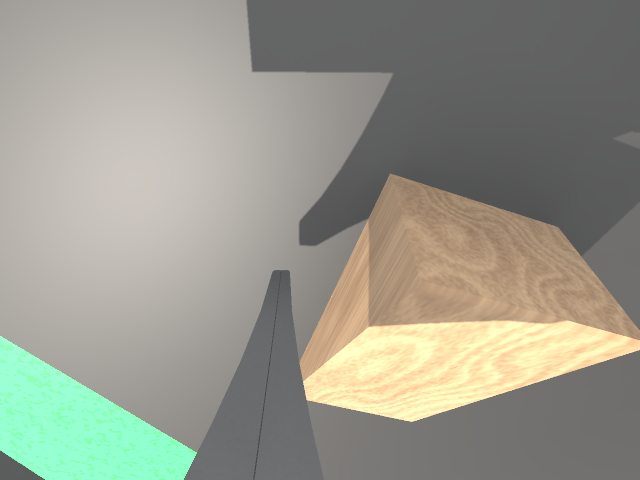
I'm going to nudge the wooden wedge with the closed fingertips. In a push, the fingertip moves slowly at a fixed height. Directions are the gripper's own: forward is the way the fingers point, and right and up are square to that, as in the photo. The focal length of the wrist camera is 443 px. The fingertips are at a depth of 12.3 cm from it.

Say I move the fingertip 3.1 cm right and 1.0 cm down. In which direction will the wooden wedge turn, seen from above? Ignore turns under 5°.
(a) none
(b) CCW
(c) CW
a
